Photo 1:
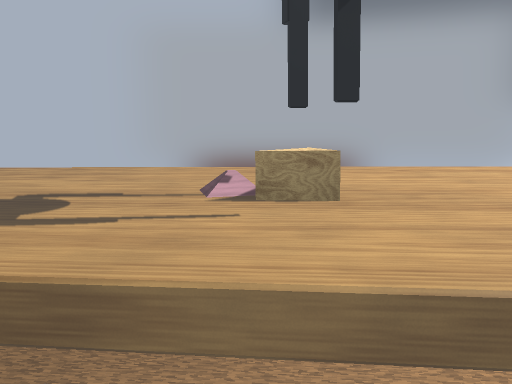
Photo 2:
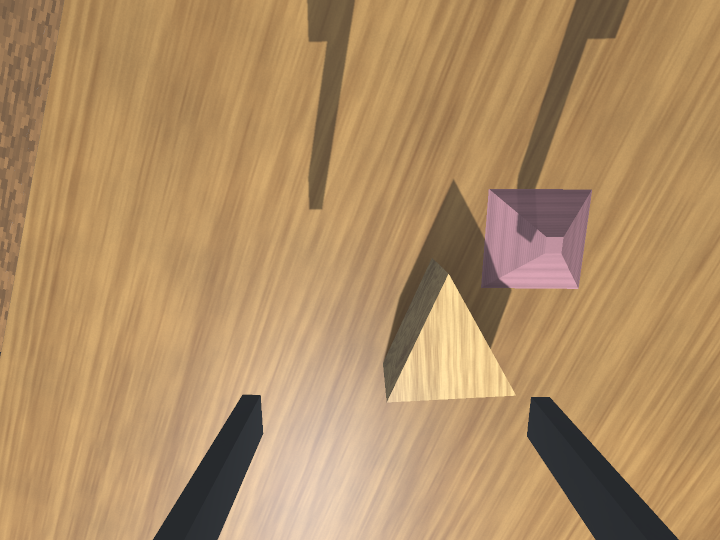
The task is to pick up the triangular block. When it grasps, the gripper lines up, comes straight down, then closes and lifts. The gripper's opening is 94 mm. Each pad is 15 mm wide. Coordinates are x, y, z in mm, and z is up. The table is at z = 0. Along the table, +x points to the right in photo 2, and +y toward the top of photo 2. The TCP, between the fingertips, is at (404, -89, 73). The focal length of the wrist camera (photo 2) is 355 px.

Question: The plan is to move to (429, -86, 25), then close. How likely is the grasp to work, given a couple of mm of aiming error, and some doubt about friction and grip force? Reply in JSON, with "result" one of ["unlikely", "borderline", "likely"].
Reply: {"result": "borderline"}

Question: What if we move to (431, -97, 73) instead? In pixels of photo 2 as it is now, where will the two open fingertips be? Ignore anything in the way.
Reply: (337, 432) and (600, 435)

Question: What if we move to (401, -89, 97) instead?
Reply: (226, 462) and (551, 466)

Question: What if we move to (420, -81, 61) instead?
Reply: (311, 374) and (557, 376)

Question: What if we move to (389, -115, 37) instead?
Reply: (255, 415) and (455, 416)
